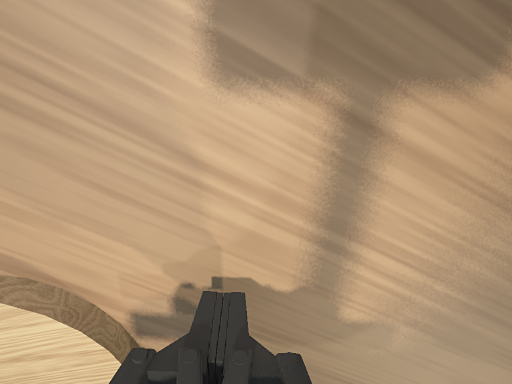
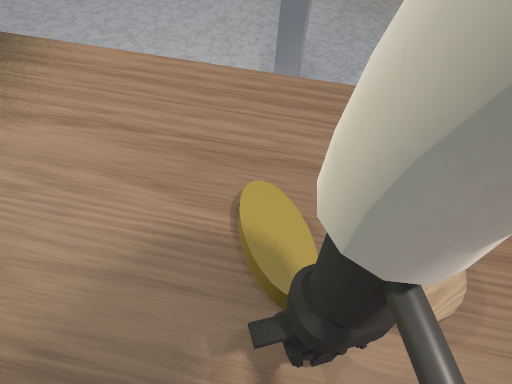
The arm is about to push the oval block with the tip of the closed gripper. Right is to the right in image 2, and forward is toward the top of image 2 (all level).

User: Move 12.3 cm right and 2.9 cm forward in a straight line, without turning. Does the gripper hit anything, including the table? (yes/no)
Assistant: yes
